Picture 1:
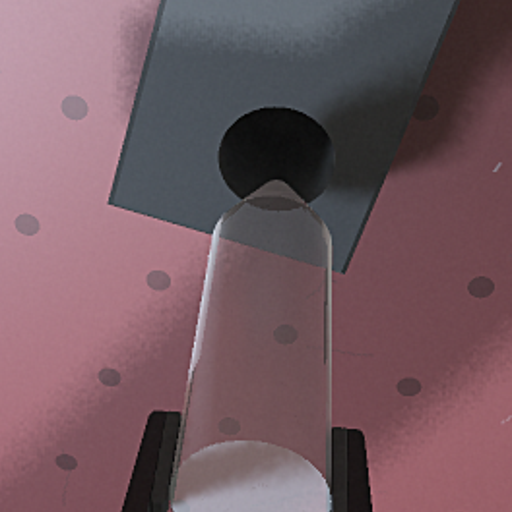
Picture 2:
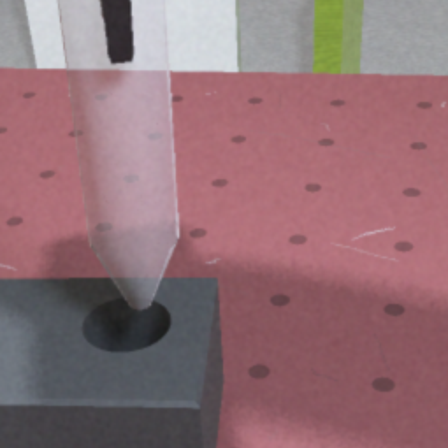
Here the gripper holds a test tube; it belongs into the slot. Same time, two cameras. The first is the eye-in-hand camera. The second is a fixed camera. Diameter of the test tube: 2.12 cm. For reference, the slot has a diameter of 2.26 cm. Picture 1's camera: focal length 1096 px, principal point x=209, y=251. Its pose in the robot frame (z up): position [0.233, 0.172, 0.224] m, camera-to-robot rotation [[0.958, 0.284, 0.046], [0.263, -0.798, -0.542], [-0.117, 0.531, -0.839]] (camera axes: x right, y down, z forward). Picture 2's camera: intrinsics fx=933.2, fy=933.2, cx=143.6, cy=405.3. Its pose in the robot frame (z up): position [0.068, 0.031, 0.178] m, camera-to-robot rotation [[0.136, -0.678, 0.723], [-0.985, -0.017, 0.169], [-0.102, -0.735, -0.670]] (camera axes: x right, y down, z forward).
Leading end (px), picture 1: x=276, y=192
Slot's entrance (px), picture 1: x=276, y=160
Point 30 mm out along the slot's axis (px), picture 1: x=264, y=241
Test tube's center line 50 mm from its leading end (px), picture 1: x=261, y=359
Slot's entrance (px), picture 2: x=126, y=323
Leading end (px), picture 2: x=140, y=303
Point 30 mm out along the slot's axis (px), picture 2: x=111, y=219
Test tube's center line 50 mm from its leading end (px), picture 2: x=121, y=109
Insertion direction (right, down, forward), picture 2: [0.10, 0.74, 0.67]
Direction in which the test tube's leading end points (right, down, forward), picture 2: [0.08, 0.75, 0.65]
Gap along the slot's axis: 5.1 mm
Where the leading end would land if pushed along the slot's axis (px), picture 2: x=142, y=320
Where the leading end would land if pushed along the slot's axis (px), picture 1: x=278, y=179
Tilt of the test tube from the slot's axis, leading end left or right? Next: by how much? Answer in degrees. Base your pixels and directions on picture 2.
Left, 2°
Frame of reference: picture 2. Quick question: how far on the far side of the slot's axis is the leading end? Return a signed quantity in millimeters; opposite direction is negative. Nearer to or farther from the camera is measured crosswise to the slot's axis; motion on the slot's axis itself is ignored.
0.6
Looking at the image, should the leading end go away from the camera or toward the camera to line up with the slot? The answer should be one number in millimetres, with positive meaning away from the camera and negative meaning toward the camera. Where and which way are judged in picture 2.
-0.6
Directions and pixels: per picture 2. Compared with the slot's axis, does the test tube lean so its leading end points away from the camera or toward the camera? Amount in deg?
Toward, 1°
